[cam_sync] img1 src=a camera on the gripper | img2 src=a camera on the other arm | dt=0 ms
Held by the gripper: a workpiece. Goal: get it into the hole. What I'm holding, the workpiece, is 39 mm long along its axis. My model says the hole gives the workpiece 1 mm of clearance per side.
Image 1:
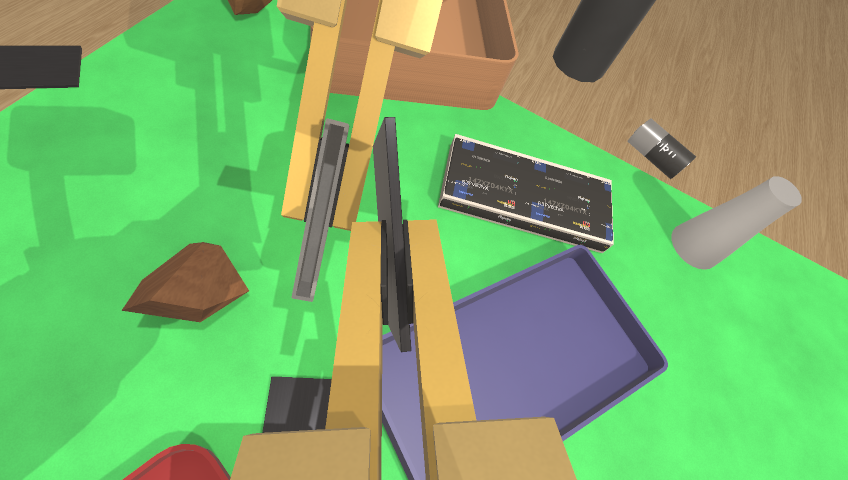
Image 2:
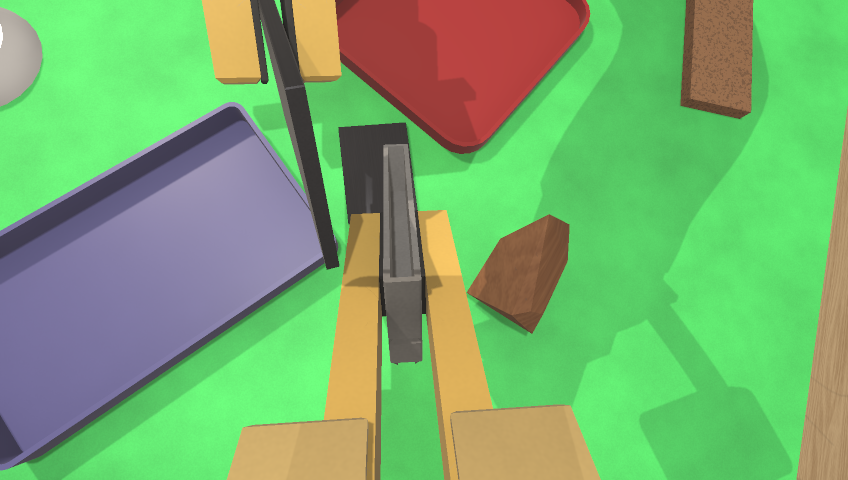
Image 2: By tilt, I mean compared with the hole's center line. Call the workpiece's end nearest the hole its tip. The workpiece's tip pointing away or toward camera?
away
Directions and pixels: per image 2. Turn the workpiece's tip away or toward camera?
toward
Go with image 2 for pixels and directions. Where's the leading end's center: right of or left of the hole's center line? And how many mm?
left, 21.1 mm
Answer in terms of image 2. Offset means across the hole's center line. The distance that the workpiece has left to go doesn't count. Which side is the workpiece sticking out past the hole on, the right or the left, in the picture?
left
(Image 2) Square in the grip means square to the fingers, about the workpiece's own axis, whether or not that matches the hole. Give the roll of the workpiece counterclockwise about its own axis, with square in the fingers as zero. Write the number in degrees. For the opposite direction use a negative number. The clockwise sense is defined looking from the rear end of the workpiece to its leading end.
2
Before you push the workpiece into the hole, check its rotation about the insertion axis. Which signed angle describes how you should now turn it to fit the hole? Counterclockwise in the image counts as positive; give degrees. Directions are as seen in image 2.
-16°
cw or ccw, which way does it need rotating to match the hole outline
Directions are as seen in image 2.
cw
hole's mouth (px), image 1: (319, 214)
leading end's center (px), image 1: (382, 233)
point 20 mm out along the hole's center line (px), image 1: (314, 226)
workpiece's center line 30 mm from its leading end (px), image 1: (393, 235)
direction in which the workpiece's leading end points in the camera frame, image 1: [-0.18, -0.05, 0.98]
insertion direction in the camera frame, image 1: [-0.15, -0.25, 0.96]
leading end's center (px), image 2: (307, 179)
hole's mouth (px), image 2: (398, 197)
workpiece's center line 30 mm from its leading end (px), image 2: (279, 56)
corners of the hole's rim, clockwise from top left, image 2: (387, 146), (403, 145), (414, 276), (390, 277)
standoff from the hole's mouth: 5.8 mm
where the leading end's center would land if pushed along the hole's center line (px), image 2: (311, 200)
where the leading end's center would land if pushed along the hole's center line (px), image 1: (381, 229)
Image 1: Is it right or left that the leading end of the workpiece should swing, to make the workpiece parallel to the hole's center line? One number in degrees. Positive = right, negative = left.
2
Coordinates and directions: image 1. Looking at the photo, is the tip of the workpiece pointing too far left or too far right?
It's pointing too far left.
